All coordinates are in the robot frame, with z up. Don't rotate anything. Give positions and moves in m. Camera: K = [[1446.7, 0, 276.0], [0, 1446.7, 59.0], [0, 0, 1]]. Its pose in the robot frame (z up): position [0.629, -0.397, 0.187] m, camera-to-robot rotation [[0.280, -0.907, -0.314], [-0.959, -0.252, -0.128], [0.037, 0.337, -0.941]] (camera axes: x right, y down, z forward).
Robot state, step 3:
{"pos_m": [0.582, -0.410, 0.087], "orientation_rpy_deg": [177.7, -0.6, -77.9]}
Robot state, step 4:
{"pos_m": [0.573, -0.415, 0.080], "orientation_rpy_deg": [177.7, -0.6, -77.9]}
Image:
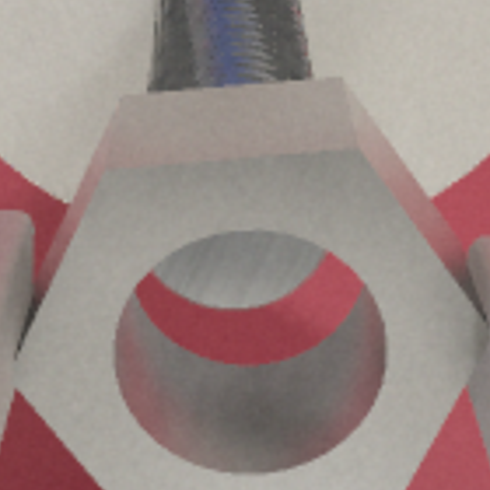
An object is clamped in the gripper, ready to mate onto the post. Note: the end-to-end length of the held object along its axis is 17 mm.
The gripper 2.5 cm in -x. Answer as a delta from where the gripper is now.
[-0.025, 0.000, 0.000]

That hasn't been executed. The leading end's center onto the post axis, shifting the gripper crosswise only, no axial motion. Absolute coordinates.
[0.571, -0.414, 0.080]

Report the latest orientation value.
[177.7, -0.6, -77.9]

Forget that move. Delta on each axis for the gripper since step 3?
[-0.009, -0.005, -0.007]
